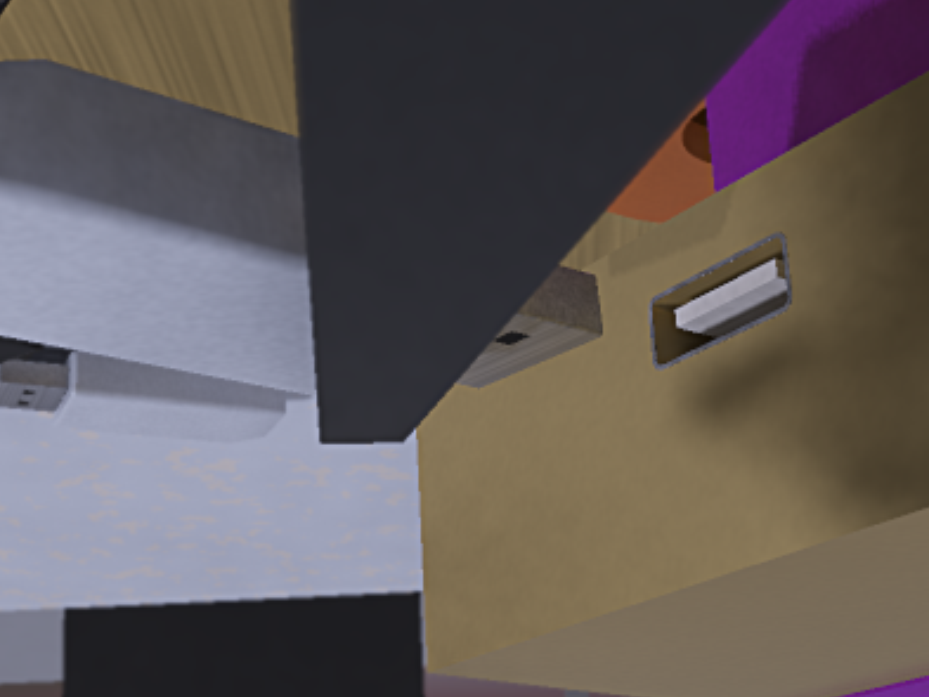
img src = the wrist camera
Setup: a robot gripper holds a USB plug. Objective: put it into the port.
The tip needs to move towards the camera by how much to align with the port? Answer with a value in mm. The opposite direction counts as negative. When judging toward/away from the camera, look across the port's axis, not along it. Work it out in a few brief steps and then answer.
Tip at (536,333), port at (717,303)
Gap along the axis ≈ 9.4 mm
Pushed straight in, it lands at (638,358)
Its miss has a component of 60.4 px farther from the camera
Scale that way ≈ 9.47 px/mm
Offset = 60.4 / 9.47 = 6.4 mm
Final answer: 6.4

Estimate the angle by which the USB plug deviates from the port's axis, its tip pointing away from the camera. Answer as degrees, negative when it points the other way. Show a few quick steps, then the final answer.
Tip at (536,333)
30 mm back along its center line: (189,248)
If it were straight, that would be at (153,241)
The difference has a component of 31.4 px closer to the camera
At about 7.09 px/mm, that's 31.4 / 7.09 = 4.4 mm
Its rear end leans asin(4.4 / 30) = 8° that way, so its tip points farther from the camera
Final answer: 8

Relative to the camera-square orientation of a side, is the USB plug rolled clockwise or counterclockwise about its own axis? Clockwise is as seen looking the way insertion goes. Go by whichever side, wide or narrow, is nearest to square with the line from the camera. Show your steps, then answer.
Across its tip, its midline runs from (533,303) to (540,364)
Square to the camera, that would run from (545,302) to (528,365)
So it's rolled about 29° counterclockwise
Final answer: counterclockwise

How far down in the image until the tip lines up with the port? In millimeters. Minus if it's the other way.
-5.0
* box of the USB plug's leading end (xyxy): [472, 273, 606, 390]
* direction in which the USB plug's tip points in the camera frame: [0.77, 0.10, 0.62]
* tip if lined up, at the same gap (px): (613,275)
